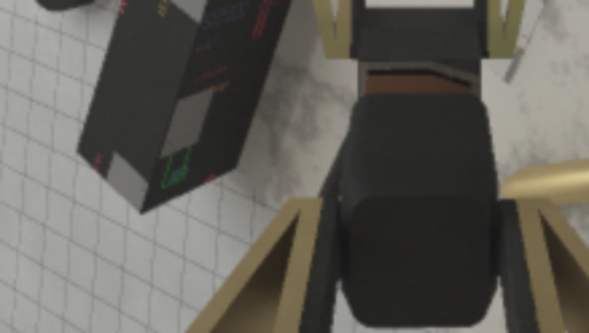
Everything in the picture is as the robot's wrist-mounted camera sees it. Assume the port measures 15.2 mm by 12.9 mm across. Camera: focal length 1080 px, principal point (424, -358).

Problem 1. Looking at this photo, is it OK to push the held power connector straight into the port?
Yes. It's lined up and straight, so push it straight in.
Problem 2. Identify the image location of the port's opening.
(419, 113)
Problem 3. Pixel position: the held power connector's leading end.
(419, 118)
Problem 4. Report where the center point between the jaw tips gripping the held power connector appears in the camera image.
(419, 234)
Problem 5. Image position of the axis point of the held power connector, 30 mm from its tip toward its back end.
(419, 230)
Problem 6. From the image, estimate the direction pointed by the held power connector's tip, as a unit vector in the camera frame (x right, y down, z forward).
[0.00, 0.01, 1.00]
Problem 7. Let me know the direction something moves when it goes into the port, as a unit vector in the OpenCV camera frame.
[0.00, 0.01, 1.00]
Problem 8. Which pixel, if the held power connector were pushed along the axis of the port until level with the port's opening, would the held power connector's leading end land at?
(419, 113)
